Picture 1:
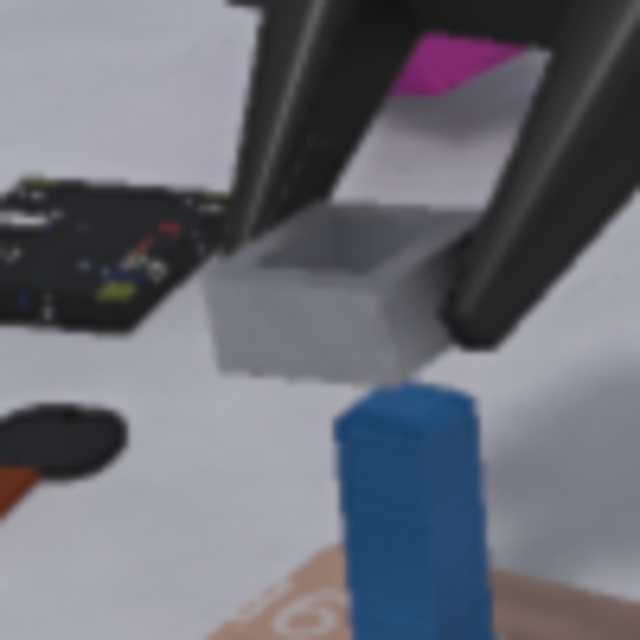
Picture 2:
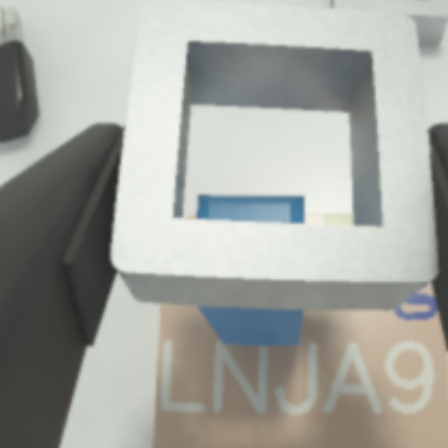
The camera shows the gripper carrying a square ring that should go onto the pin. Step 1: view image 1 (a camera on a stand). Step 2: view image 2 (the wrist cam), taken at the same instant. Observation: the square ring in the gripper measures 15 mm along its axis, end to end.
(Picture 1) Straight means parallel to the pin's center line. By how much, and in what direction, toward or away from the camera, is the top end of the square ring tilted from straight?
3.2° away from the camera
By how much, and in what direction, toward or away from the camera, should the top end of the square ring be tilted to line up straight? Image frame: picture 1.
3.2° toward the camera
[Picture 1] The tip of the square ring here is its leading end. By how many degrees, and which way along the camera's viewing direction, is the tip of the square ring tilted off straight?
3.2° toward the camera
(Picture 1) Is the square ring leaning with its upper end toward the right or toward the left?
Its upper end is leaning toward the left.
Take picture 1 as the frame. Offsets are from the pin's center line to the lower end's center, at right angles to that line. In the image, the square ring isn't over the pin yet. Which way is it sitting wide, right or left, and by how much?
Left, 5.0 mm
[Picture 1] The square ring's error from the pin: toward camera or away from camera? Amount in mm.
Toward camera, 1.9 mm.
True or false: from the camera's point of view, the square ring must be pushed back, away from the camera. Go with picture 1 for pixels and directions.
True
